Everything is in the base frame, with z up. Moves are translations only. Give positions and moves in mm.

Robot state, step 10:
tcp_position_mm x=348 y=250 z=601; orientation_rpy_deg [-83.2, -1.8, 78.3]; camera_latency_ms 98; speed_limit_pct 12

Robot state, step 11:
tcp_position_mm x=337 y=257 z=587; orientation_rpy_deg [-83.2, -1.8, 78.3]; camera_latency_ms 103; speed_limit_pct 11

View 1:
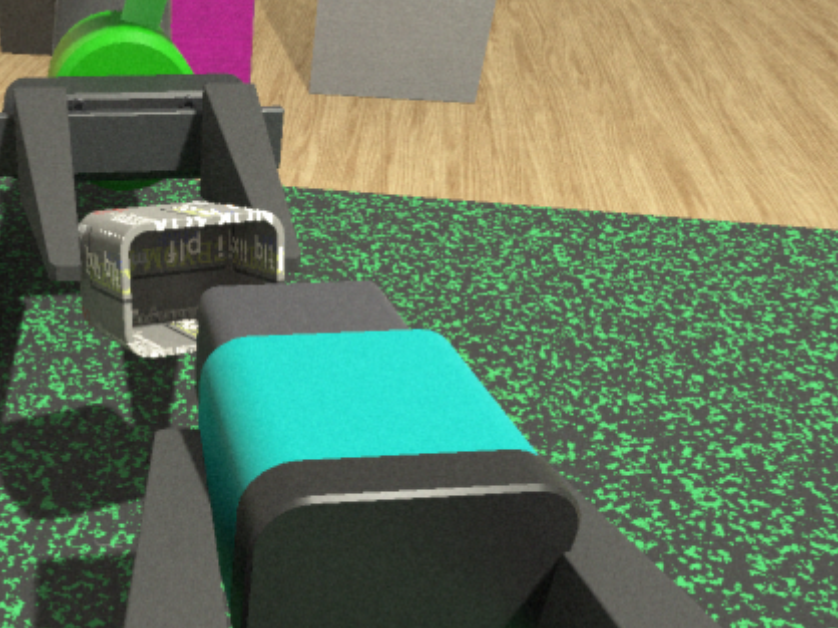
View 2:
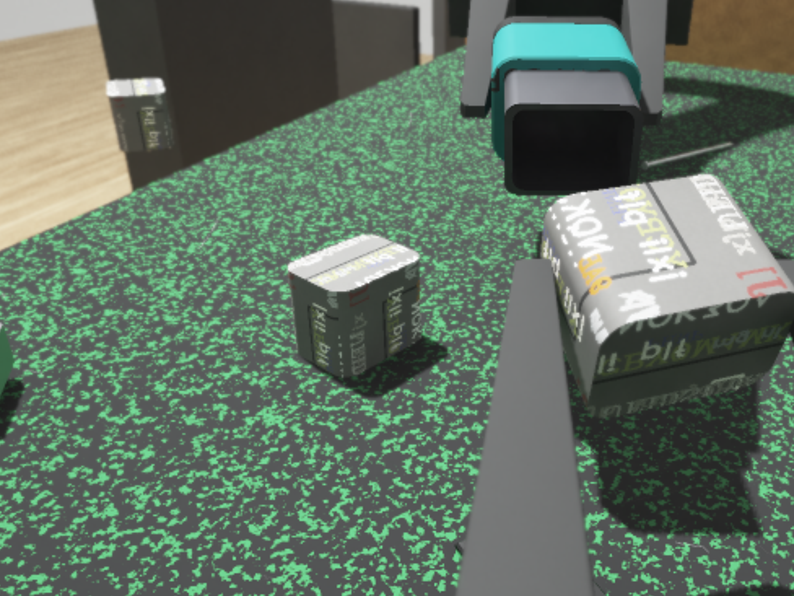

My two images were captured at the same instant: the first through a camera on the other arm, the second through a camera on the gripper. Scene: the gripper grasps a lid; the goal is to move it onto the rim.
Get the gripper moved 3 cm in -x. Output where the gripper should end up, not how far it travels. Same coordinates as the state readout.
x=307 y=257 z=587
